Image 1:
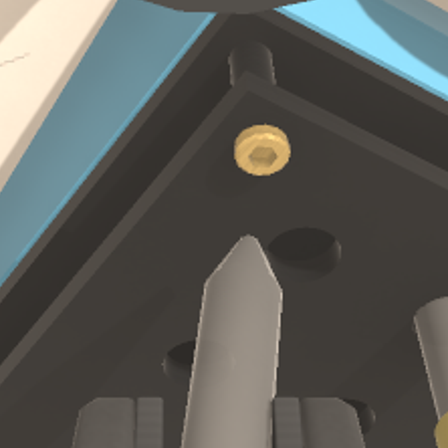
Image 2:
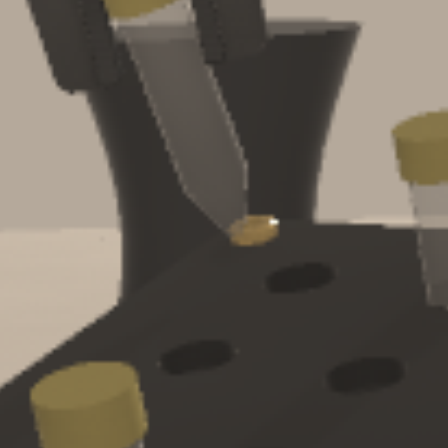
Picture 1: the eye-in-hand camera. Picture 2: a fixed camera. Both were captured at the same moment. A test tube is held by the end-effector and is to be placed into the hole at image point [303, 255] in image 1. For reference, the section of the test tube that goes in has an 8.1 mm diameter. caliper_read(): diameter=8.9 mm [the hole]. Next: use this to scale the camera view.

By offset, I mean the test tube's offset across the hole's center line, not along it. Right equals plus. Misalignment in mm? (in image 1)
-5.8 mm
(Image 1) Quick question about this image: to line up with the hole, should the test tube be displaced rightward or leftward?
It should be displaced rightward.
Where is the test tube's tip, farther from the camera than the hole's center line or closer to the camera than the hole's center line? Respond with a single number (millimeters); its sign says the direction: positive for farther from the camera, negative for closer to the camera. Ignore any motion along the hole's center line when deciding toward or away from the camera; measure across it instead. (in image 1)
-7.7
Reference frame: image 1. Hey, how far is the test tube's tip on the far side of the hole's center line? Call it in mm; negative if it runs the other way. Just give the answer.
-7.7
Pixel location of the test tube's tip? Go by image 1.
(248, 242)
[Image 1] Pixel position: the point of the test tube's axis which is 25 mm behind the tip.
(226, 442)
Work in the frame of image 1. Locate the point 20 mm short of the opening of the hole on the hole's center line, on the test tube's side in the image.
(325, 403)
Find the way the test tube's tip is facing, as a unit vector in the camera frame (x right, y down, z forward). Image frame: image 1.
[0.12, -0.53, 0.84]
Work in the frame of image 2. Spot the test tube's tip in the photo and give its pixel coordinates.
(236, 232)
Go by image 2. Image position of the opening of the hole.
(299, 278)
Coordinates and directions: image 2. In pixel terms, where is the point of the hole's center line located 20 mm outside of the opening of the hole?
(269, 120)
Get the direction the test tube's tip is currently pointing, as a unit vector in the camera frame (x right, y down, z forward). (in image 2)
[0.35, 0.88, 0.31]
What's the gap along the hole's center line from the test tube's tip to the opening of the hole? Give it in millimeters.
4.4 mm
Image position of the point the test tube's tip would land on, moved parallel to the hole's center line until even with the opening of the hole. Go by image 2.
(243, 266)
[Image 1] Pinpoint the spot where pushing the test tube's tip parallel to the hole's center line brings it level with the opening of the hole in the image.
(245, 212)
